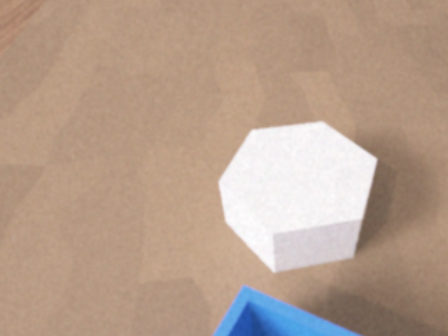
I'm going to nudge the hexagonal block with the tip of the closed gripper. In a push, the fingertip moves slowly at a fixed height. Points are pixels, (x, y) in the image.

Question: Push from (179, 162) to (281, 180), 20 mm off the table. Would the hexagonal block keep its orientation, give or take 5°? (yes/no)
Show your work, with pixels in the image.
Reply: In the image, it goes mostly right.
The center of mass is at (300, 191). Projected to the push's height, it's at (300, 183).
The push's line passes through the center of mass.
Pushing right, through the center of mass, slides it with almost no turn.
Answer: yes
